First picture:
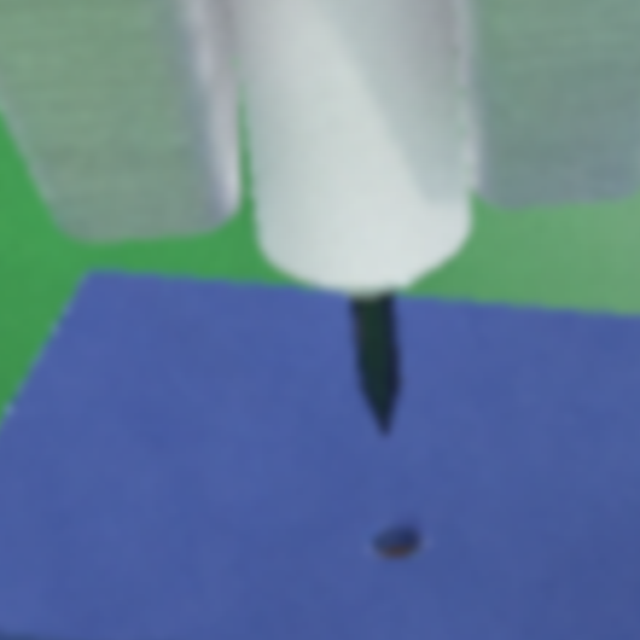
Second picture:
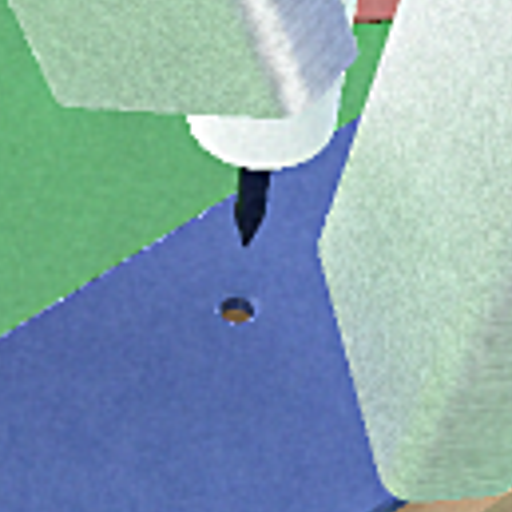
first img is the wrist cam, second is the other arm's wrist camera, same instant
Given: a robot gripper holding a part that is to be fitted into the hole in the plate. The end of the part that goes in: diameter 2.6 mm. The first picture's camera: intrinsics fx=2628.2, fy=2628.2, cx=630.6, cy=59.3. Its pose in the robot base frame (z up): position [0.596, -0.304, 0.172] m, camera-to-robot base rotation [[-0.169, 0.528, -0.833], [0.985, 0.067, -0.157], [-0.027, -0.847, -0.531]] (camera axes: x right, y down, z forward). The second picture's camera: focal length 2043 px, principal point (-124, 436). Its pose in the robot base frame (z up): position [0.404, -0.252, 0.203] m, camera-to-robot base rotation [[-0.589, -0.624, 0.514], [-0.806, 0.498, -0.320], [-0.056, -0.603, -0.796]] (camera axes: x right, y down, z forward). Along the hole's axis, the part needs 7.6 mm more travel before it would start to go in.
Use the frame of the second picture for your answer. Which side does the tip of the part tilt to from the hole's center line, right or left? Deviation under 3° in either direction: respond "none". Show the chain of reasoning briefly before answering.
Tip at (245, 246)
10 mm back along its center line: (256, 161)
If it were straight, that would be at (256, 161)
The difference has a component of 0.2 px left
At about 12.63 px/mm, that's 0.2 / 12.63 = 0.0 mm
Its top leans asin(0.0 / 10) = 0° that way
Final answer: none
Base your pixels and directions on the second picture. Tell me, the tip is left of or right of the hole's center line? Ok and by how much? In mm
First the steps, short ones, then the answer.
Tip at (245, 246), hole at (237, 305)
Gap along the axis ≈ 7.6 mm
Pushed straight in, it lands at (237, 305)
Its miss has a component of 0.4 px right
Scale that way ≈ 11.63 px/mm
Offset = 0.4 / 11.63 = 0.0 mm
Final answer: 0.0 mm
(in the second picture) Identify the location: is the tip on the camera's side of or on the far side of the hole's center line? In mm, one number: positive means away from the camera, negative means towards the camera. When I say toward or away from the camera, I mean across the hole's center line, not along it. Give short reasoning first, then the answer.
The second picture: tip at (245, 246), hole at (237, 305)
The first picture: tip at (385, 435), hole at (396, 535)
Let g be the gap along the axis, d the offset away from the second picture's camera, and s the offset to the right in the second picture
s ≈ 0.0 mm
In the second picture it looks 5.1 mm out along the axis: 0.66 g + 0.75 d = 5.1
In the first picture it looks 5.7 mm out along the axis: 0.74 g - 0.28 d + 0.61 s = 5.7
Solving: g = 7.7 mm, d = 0.0 mm
Final answer: 0.0
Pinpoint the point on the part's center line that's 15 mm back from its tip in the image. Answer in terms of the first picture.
(364, 222)
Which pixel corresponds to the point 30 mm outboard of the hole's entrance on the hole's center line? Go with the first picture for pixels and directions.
(354, 108)
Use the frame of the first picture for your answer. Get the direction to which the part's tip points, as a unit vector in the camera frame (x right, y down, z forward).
[0.03, 0.85, 0.53]
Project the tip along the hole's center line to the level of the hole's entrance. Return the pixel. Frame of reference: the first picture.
(395, 535)
